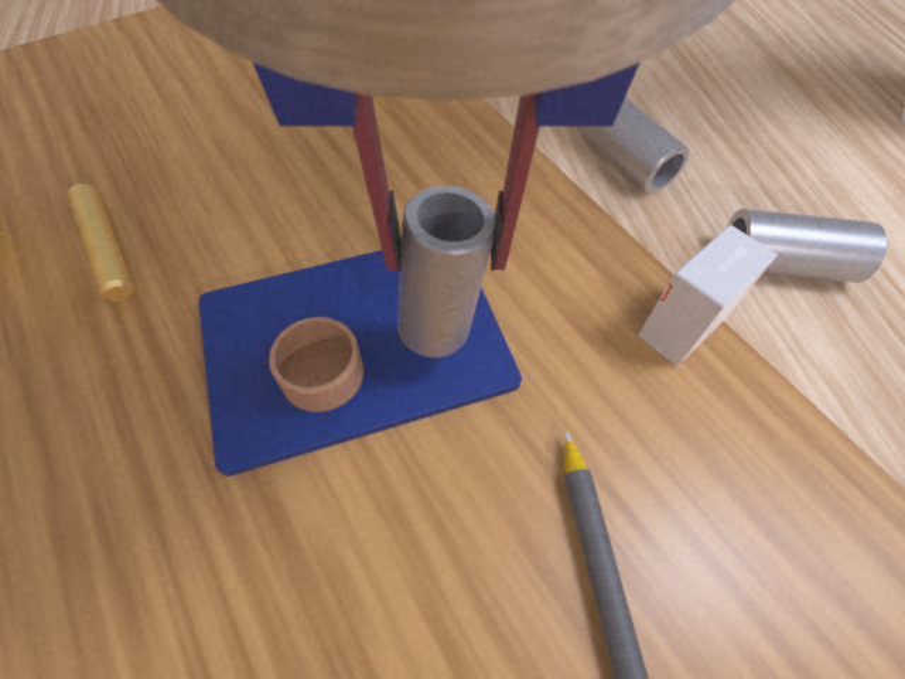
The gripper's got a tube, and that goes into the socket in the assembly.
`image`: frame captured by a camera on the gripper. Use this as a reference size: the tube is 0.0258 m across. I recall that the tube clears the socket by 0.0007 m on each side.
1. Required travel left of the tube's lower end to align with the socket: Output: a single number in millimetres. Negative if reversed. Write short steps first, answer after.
Tip at [433, 326], socket at [313, 353]
Gap along the axis ≈ 4.7 mm
Pushed straight in, it lands at [433, 333]
Its miss has a component of 121.3 px right
Scale that way ≈ 2.81 px/mm
Offset = 121.3 / 2.81 = 43.2 mm
=> 43.2
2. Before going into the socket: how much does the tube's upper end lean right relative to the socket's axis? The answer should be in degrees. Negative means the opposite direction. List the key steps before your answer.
Tip at [433, 326]
50 mm back along its center line: [449, 225]
If it were straight, that would be at [430, 226]
The difference has a component of 18.8 px right
At about 3.58 px/mm, that's 18.8 / 3.58 = 5.3 mm
Its upper end leans asin(5.3 / 50) = 6° that way, so its tip points left
=> 6
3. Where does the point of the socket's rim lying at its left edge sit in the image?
[274, 361]
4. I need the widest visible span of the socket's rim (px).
79 px
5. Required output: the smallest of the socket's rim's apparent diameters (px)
64 px
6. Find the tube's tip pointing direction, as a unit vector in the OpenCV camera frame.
[-0.11, 0.53, 0.84]
